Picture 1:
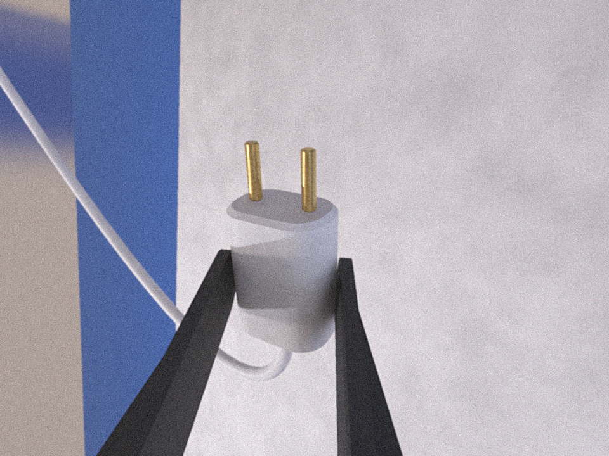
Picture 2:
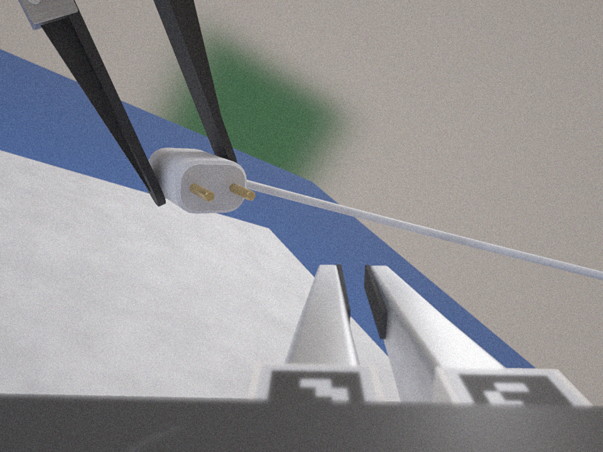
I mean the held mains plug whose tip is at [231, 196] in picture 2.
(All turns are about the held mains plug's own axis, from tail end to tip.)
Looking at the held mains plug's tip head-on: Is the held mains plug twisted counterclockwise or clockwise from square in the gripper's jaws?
Clockwise

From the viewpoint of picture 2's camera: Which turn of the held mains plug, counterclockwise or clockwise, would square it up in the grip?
Counterclockwise

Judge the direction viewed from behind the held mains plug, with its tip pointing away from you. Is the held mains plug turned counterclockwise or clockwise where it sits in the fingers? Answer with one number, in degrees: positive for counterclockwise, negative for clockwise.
26

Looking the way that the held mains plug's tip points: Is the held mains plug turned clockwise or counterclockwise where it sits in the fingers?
Counterclockwise
